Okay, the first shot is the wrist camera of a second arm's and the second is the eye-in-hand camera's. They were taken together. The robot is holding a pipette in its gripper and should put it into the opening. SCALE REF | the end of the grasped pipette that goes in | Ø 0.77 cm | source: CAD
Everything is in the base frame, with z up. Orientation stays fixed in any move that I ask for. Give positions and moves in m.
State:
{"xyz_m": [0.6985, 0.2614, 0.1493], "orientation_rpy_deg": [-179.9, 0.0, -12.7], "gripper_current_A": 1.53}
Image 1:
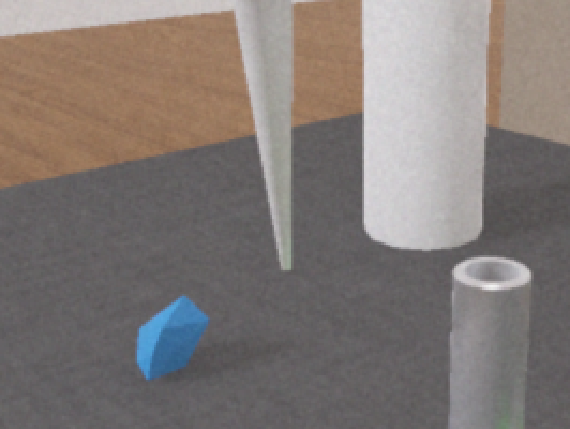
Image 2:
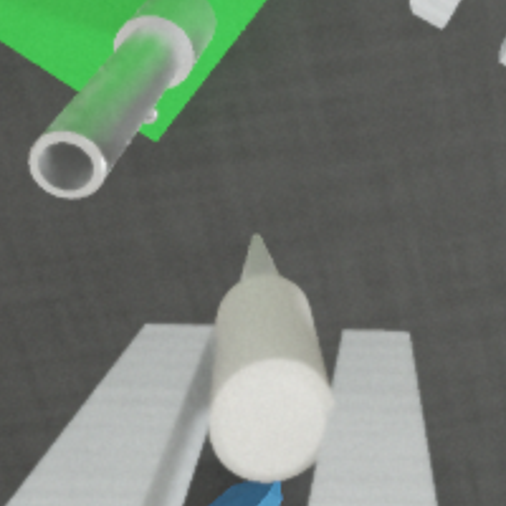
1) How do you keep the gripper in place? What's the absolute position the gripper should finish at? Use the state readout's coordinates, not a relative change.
[0.6985, 0.2614, 0.1493]
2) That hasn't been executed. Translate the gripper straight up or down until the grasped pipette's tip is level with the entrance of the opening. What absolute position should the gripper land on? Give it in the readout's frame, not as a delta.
[0.6985, 0.2614, 0.1458]
